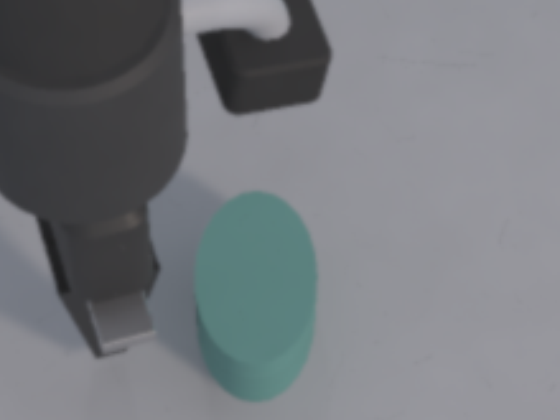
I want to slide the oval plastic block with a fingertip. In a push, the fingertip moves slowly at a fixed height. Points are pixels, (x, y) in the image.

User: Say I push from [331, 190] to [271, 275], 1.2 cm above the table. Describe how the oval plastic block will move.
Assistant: It slides along with almost no turn.
